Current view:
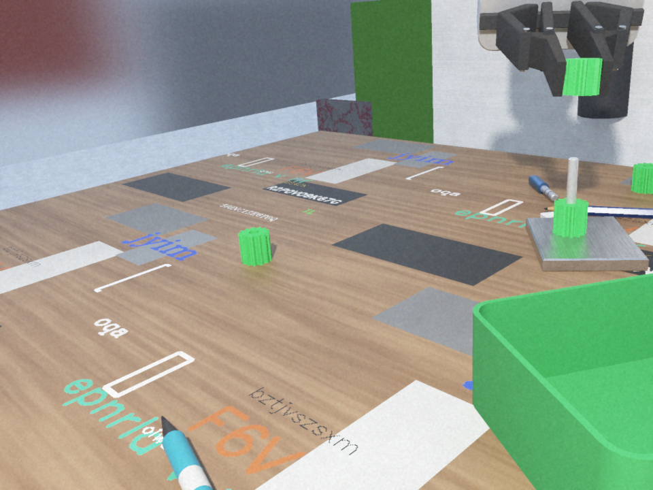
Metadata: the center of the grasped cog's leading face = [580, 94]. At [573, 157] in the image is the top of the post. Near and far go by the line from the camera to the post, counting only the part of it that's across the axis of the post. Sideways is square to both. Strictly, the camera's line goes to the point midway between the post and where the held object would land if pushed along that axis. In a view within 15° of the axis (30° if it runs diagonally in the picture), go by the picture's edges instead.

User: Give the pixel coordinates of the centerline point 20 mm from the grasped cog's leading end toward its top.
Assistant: [583, 61]

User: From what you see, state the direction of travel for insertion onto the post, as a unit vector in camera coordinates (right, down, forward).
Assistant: [0.07, 0.94, 0.34]

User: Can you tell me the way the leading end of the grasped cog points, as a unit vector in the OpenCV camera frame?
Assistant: [0.02, 0.95, 0.30]

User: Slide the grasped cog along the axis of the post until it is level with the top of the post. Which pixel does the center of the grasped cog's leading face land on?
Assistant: [575, 160]

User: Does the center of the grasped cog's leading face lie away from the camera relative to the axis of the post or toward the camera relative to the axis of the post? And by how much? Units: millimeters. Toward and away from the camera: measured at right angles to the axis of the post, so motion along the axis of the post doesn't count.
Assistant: Can't tell exactly from this view: somewhere between 11 mm toward and 1 mm away. I'd look again from closer, or from another side.

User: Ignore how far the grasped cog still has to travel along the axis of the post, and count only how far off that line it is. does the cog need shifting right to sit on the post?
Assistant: no

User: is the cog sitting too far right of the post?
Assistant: yes
